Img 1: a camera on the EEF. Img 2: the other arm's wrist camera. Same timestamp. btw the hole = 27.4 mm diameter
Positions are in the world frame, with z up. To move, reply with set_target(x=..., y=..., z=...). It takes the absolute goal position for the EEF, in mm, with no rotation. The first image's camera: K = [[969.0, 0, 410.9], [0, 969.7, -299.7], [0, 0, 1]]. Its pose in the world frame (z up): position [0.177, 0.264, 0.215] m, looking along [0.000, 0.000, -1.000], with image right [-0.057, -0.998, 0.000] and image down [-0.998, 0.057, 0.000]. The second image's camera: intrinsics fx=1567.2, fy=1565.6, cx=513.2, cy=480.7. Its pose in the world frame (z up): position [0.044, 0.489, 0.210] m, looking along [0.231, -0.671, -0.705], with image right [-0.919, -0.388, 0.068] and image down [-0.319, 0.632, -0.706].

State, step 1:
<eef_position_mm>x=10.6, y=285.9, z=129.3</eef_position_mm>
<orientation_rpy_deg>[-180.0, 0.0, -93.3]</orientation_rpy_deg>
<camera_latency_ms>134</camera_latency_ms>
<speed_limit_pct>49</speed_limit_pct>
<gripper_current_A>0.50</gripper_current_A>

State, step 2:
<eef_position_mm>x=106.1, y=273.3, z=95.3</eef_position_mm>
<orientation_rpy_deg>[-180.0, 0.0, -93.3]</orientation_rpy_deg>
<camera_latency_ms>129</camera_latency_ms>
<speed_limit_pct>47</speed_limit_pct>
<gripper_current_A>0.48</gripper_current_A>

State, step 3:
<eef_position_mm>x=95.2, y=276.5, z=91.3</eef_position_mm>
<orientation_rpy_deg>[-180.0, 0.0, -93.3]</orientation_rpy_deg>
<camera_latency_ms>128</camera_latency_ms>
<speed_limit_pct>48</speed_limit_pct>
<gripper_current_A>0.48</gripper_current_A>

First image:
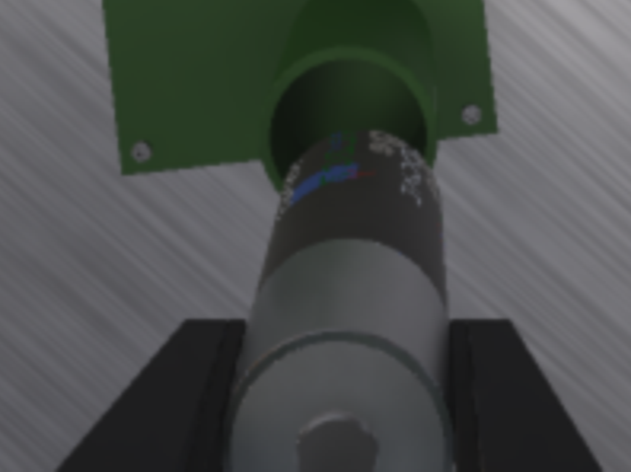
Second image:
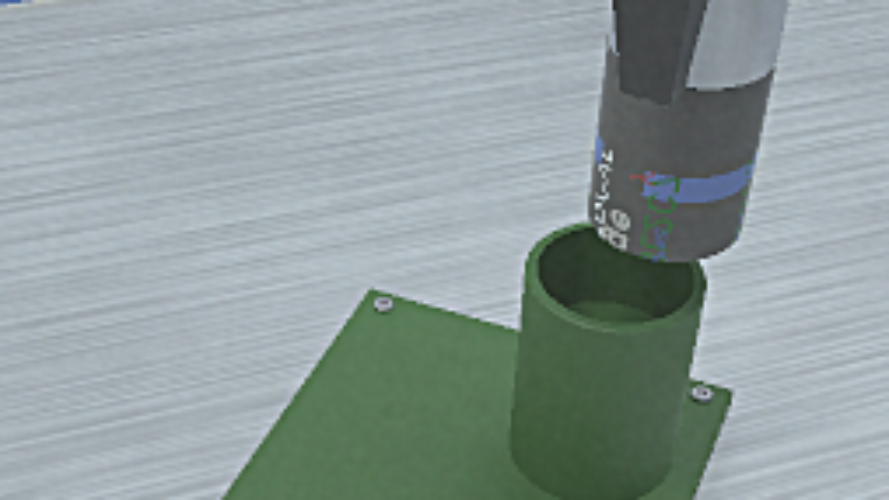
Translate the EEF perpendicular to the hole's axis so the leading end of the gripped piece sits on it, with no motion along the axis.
set_target(x=101.4, y=279.1, z=91.3)
